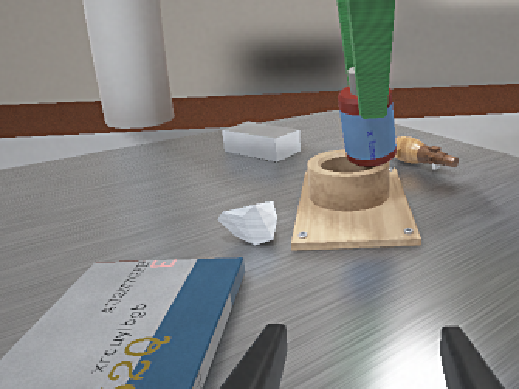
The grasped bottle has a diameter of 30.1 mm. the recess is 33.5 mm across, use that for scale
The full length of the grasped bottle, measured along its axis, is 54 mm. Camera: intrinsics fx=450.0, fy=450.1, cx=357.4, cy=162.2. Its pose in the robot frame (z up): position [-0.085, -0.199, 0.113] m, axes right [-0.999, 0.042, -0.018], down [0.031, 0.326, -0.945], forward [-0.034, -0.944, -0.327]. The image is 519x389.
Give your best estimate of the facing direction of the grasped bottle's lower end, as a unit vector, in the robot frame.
[-0.11, -0.18, -0.98]
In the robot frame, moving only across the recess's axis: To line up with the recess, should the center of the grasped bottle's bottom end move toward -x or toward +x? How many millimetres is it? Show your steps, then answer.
Move to the right ≈ -14.0 mm, along [-1.00, 0.04, 0.00]
Move further from the camera ≈ -1.4 mm, along [-0.04, -1.00, 0.00]
x: -14.0 × -1.0 + -1.4 × -0.04 = 14.1 mm
So: +x, 14.1 mm
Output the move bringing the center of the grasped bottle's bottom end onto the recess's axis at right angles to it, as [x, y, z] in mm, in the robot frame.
[14.0, 0.8, 0.0]
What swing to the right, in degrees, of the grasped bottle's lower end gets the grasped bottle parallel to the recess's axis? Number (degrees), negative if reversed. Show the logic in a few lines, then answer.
Lower end at [371, 156]
20 mm back along its center line: [368, 125]
If it were straight, that would be at [371, 123]
The difference has a component of 3.6 px to the left
At about 1.72 px/mm, that's 3.6 / 1.72 = 2.1 mm
Its top leans asin(2.1 / 20) = 6° that way, so its lower end points to the right
So: -6
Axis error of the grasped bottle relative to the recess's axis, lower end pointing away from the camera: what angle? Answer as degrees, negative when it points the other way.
11
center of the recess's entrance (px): [348, 161]
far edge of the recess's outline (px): [349, 153]
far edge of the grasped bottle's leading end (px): [370, 145]
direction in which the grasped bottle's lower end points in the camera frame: [0.12, 0.86, 0.49]
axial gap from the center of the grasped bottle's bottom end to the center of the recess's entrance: 2.9 mm
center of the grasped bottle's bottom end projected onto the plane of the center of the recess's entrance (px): [371, 160]
